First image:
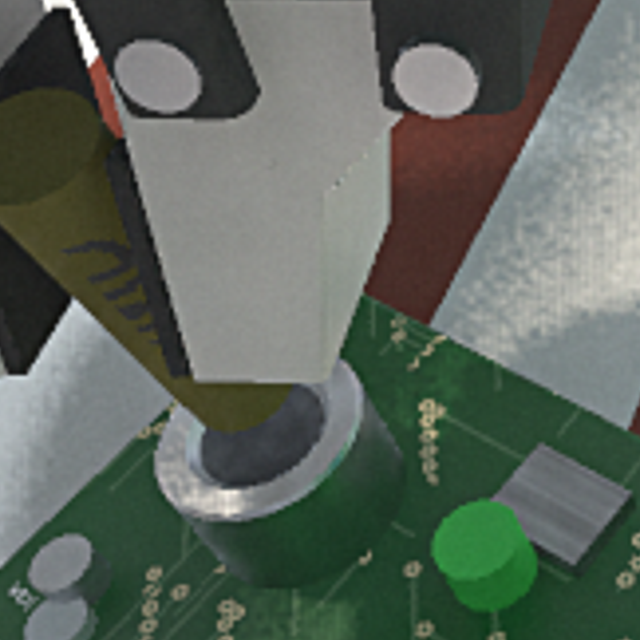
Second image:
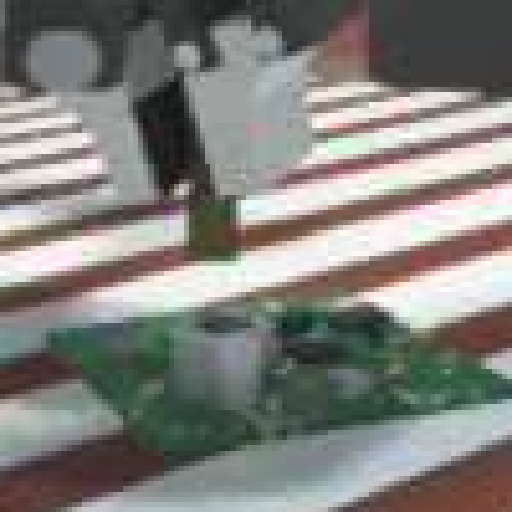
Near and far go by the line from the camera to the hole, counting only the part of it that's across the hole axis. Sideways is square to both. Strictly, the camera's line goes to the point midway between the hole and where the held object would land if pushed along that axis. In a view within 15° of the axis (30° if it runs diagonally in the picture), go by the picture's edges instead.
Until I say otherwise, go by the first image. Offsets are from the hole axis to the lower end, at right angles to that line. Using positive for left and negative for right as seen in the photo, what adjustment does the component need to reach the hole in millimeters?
+1 mm
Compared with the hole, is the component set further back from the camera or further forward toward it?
Further forward
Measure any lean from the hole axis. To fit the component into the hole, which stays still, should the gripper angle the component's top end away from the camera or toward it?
Angle the top end 10.6 degrees away from the camera.
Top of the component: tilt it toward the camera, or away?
Away
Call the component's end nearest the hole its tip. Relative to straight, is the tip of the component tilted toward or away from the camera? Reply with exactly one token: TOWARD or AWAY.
AWAY
